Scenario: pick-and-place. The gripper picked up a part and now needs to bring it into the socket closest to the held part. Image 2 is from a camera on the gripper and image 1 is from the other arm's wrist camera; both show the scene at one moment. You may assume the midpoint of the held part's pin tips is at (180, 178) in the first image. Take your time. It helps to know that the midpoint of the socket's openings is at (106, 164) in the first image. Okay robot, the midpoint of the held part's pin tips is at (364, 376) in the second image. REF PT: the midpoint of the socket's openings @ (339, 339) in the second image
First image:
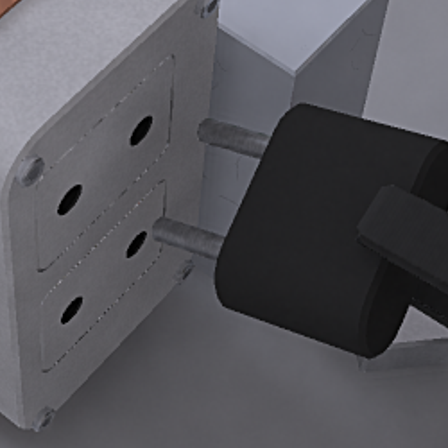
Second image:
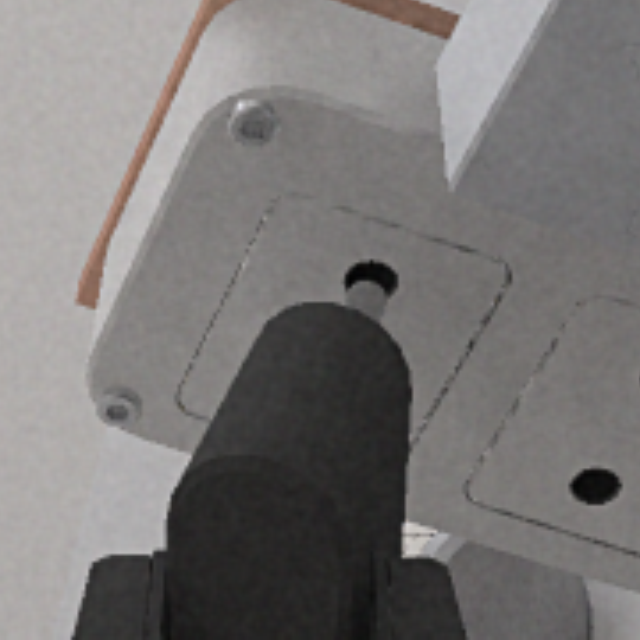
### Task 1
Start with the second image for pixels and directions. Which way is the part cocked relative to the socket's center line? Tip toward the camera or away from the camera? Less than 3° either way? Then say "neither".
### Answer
Away
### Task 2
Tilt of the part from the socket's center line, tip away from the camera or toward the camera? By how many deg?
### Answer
Away, 14.0°
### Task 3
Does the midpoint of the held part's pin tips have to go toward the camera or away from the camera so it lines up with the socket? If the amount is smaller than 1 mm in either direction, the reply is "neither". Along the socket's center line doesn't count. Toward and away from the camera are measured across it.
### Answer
Away
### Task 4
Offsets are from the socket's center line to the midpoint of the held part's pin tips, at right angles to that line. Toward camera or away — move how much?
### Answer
6 mm away from the camera.
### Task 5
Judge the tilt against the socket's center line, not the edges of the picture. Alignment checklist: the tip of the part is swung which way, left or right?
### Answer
right
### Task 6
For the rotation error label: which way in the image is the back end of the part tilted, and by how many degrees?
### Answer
Left, 13.6°
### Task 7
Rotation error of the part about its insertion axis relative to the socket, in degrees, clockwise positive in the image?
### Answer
-21.3
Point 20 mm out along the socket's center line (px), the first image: (197, 228)
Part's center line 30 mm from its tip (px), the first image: (334, 226)
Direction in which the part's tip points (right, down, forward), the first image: [-0.80, -0.24, 0.55]
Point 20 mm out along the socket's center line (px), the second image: (341, 478)
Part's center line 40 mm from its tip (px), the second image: (264, 625)
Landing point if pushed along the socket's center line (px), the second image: (362, 302)
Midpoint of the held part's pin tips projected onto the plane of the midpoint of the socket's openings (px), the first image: (129, 143)
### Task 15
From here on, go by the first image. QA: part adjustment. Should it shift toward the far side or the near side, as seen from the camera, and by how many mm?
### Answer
Near side, 3 mm
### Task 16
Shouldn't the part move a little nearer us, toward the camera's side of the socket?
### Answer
Yes
